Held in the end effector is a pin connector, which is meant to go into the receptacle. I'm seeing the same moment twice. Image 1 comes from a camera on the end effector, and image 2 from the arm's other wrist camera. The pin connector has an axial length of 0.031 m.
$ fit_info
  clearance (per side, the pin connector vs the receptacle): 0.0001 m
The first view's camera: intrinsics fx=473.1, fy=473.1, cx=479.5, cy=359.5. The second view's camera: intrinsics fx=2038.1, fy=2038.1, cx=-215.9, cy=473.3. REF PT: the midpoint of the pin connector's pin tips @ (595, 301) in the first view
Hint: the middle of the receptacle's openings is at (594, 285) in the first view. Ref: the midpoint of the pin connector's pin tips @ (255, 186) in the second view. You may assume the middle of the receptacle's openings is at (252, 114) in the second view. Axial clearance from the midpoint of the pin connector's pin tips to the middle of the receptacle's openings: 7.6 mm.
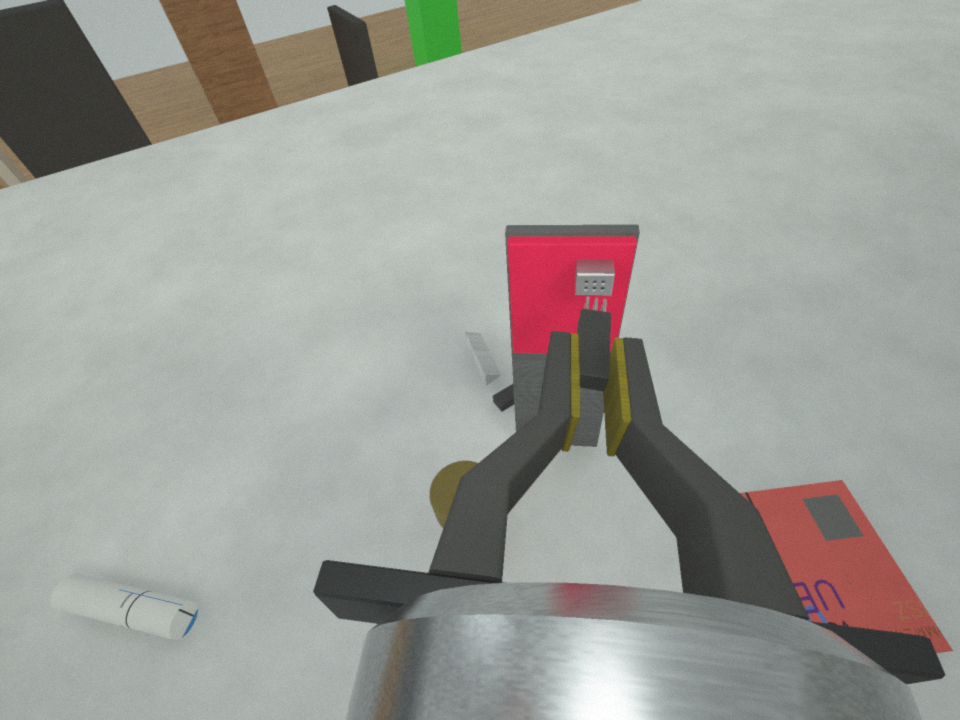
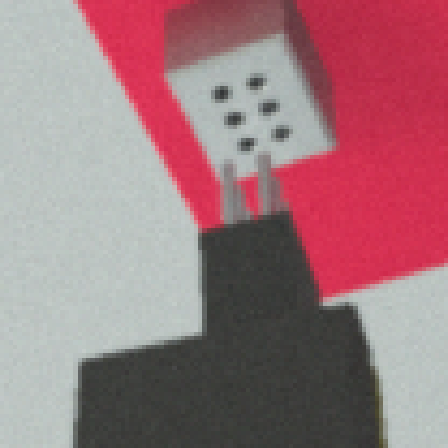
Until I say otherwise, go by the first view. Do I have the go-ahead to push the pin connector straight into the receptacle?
Not yet. Swing the pin connector's tail end 5° to the right, pivoting on its tip. Roll it 5° anticlockwise, as seen from its tail end. Then guide it straight in.

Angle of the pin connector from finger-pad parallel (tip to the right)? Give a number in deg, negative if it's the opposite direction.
5
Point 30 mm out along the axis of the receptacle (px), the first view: (598, 358)
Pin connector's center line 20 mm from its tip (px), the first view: (591, 350)
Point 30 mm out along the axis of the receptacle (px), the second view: (266, 429)
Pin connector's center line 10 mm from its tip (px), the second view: (262, 296)
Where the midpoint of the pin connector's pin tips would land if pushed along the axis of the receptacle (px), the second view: (251, 115)
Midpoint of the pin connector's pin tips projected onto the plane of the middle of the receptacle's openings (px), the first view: (594, 285)
